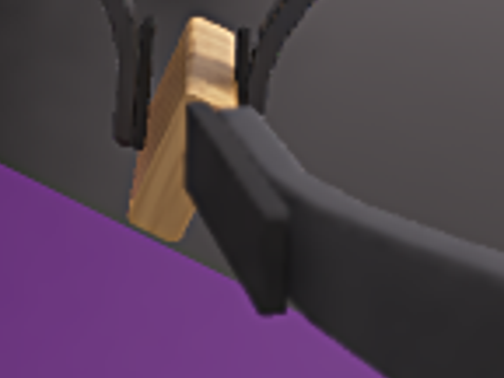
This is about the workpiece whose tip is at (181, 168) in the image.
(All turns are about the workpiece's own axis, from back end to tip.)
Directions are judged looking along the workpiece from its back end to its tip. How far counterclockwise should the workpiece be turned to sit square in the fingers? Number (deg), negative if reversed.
-19

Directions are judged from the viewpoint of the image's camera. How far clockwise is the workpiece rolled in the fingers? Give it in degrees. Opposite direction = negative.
19

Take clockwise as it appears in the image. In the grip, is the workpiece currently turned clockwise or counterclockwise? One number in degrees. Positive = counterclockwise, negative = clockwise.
-19
